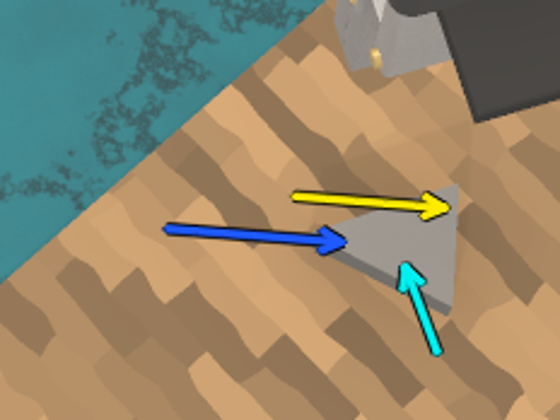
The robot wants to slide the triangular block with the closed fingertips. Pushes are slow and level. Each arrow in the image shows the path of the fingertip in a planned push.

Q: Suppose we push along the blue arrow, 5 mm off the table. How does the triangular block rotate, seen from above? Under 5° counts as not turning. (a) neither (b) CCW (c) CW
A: a
